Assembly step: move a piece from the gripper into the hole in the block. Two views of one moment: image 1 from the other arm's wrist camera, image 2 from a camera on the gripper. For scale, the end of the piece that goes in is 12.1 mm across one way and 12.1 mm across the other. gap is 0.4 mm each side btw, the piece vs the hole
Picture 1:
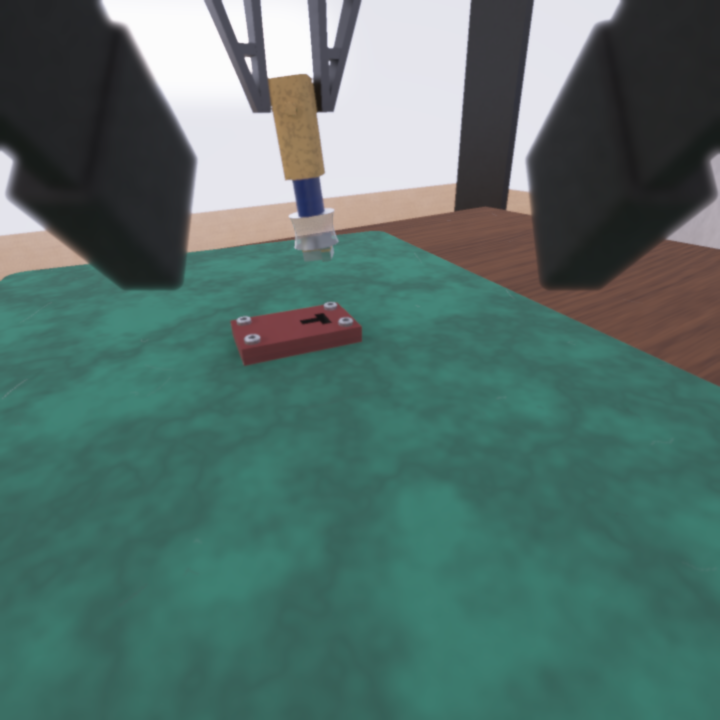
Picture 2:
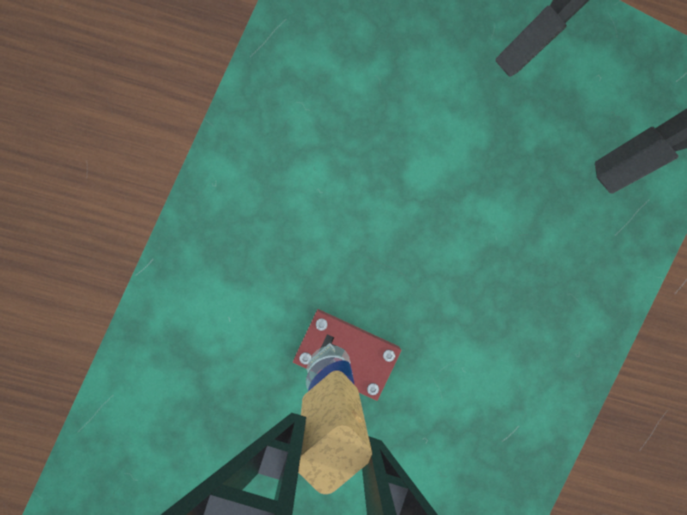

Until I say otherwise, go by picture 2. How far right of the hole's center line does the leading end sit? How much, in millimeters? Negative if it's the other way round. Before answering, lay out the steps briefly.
Leading end at (328, 359), hole at (332, 349)
Gap along the axis ≈ 28.8 mm
Pushed straight in, it lands at (329, 342)
Its miss has a component of 3.6 px left
Scale that way ≈ 1.78 px/mm
Offset = 3.6 / 1.78 = 2.0 mm
Answer: -2.0
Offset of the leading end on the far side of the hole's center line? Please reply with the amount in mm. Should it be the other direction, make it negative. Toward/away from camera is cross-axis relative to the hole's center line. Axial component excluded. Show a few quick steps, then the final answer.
Picture 2: leading end at (328, 359), hole at (332, 349)
Picture 1: leading end at (318, 258), hole at (314, 320)
Let g be the gap along the axis, d the offset away from picture 2's camera, and s the offset to the right in picture 2
s ≈ -2.0 mm
In picture 2 it looks 4.9 mm out along the axis: 0.3 g + 0.96 d + 0.02 s = 4.9
In picture 1 it looks 25.8 mm out along the axis: 0.92 g + 0.31 d - 0.25 s = 25.8
Solving: g = 28.8 mm, d = -3.9 mm
Answer: -3.9
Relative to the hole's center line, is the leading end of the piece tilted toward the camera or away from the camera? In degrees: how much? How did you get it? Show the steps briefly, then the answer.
Leading end at (328, 359)
50 mm back along its center line: (332, 425)
If it were straight, that would be at (326, 411)
The difference has a component of 13.8 px away from the camera
At about 3.0 px/mm, that's 13.8 / 3.0 = 4.6 mm
Its rear end leans asin(4.6 / 50) = 5° that way, so its leading end points toward the camera
Answer: 5° toward
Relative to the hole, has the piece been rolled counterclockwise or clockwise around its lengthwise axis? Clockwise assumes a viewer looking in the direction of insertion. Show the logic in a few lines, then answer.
Across its leading end, its midline runs from (319, 367) to (337, 352)
Matched to the hole, that would run from (323, 370) to (333, 349)
So it's rolled about 24° clockwise
Answer: Clockwise
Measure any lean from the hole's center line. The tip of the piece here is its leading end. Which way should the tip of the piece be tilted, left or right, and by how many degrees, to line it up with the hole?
Right, 2 degrees
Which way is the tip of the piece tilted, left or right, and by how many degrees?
Left, 2 degrees
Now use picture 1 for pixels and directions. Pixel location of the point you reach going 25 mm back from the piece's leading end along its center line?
(309, 197)
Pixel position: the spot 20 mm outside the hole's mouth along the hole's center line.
(311, 278)
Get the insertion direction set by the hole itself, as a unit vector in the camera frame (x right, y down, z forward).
[0.02, 0.88, 0.47]
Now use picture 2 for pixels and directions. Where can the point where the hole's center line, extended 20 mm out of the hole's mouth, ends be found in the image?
(332, 361)
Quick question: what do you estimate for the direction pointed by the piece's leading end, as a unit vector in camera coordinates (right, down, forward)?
[-0.07, -0.13, 0.99]
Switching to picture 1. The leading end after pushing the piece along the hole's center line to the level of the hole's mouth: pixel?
(323, 320)
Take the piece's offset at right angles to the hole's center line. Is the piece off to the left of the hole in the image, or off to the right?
It's off to the right.
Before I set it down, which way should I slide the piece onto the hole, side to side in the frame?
Left
